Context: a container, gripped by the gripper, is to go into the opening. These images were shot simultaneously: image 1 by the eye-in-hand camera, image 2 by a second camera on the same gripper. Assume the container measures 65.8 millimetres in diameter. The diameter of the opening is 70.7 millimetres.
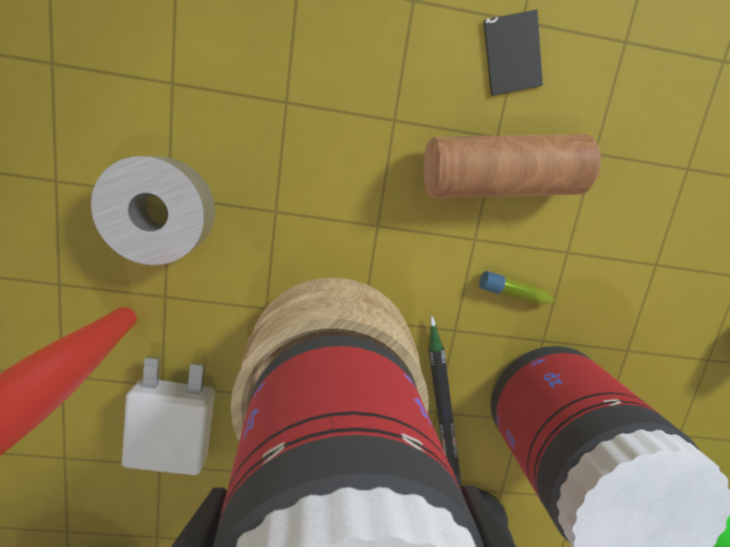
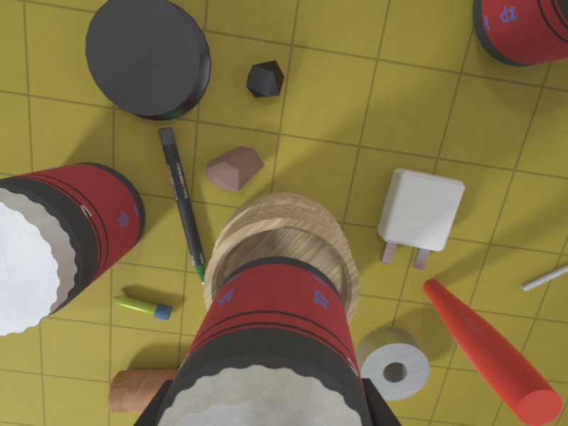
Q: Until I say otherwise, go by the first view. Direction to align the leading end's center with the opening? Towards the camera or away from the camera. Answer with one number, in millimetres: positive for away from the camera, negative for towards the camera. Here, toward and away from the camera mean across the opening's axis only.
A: +6.9

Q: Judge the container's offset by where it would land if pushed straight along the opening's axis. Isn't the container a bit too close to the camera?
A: Yes

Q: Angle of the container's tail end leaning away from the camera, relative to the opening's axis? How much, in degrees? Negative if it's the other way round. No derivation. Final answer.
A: +1

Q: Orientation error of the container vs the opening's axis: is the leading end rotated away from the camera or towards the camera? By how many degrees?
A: towards, 1 degree

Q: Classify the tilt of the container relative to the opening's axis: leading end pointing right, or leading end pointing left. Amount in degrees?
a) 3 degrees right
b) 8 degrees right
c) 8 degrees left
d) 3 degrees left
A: d

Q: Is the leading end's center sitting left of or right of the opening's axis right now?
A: right

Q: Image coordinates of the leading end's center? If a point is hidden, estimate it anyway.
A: (334, 410)

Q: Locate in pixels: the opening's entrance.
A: (331, 410)

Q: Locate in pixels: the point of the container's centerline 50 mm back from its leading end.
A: (343, 512)

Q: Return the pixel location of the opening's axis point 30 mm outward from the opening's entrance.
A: (330, 459)

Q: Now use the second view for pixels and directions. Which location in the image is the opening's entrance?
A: (281, 293)

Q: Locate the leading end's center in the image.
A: (278, 315)

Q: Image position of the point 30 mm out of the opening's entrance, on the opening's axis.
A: (281, 326)

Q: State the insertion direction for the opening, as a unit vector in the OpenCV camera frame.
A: [0.00, -0.27, 0.96]

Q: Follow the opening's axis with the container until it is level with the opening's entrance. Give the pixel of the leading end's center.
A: (278, 304)

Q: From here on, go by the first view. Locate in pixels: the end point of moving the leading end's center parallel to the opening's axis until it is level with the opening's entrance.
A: (334, 396)
